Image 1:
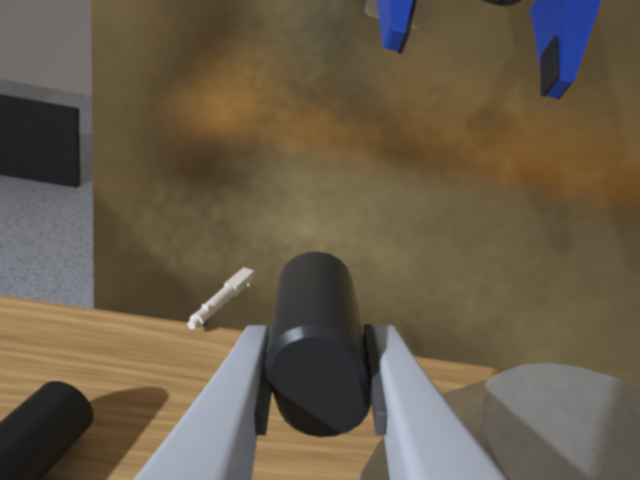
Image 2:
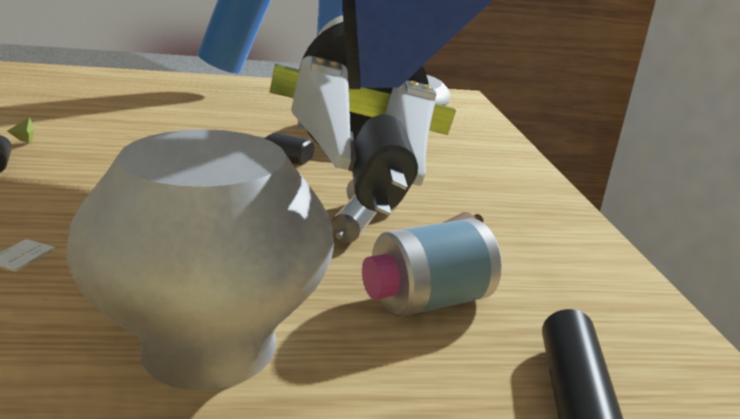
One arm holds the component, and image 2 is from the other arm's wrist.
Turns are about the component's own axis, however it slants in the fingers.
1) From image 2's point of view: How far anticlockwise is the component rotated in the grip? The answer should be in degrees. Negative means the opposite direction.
-14

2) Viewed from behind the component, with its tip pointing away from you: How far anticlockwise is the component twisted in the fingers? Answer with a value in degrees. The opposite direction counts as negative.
14

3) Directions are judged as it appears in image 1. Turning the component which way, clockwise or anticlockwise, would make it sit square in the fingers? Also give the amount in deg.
Clockwise, 14 degrees
